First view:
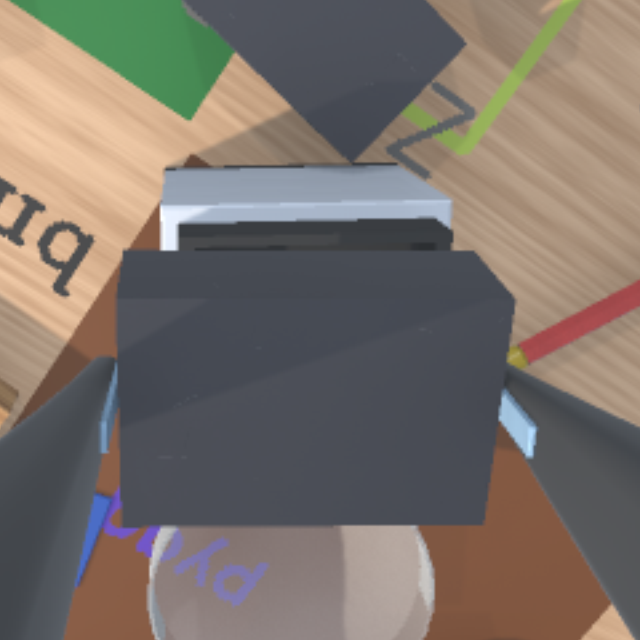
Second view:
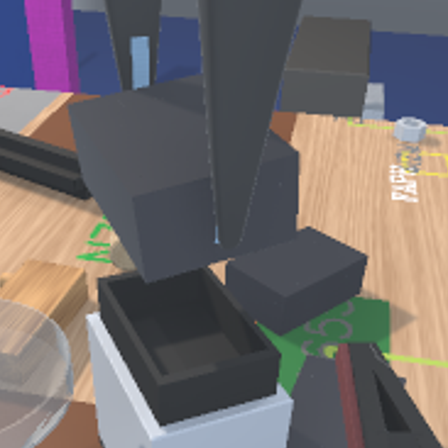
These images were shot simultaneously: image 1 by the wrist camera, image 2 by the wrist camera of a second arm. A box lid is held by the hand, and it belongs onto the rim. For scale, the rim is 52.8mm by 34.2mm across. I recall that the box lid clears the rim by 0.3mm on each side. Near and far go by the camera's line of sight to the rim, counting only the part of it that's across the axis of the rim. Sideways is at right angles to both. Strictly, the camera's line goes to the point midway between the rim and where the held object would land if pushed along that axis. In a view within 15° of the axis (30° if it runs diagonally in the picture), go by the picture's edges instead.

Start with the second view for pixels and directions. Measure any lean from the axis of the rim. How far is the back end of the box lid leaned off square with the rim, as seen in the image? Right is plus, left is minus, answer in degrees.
-5.8°

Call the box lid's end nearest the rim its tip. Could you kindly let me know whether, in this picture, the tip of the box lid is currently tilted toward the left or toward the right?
The tip is tilted toward the right.

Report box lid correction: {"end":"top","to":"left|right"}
{"end":"top","to":"right"}

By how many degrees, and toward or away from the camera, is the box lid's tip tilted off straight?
2.6 degrees, away from the camera.

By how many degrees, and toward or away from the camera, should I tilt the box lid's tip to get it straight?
2.6 degrees, toward the camera.

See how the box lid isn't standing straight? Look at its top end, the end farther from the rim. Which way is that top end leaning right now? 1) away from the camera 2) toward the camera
2

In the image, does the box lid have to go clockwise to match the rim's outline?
No.

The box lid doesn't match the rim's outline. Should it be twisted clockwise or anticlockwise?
anticlockwise

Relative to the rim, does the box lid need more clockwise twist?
No.

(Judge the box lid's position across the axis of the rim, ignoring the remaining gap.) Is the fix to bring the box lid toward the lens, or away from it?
Toward the lens, 7 mm.

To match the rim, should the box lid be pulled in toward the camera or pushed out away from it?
Pulled in
